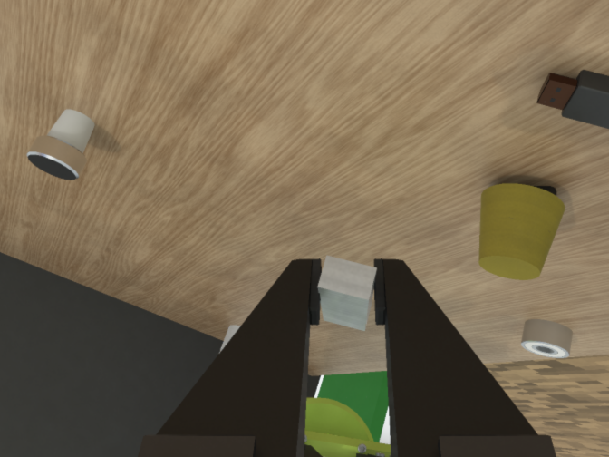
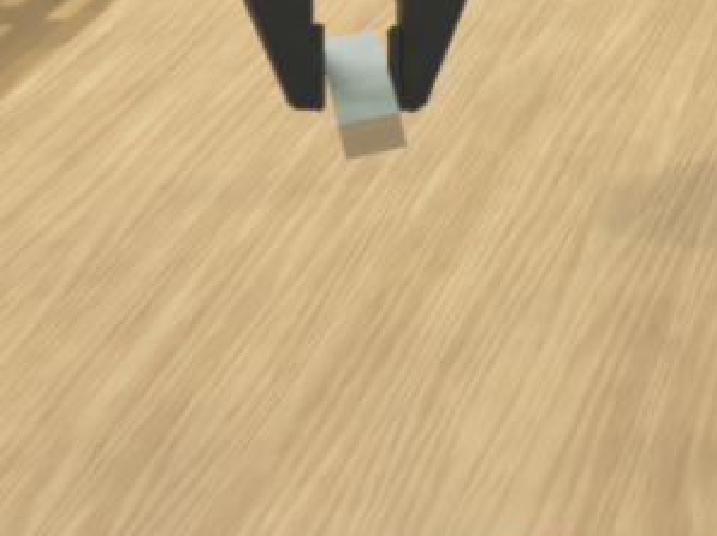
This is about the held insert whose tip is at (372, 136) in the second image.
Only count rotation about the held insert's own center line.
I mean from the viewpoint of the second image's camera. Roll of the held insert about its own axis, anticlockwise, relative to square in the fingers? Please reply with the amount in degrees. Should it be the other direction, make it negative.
15
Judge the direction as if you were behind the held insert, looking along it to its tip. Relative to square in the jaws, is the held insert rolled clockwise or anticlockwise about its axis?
Clockwise
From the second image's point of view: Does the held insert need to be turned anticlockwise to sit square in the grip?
No
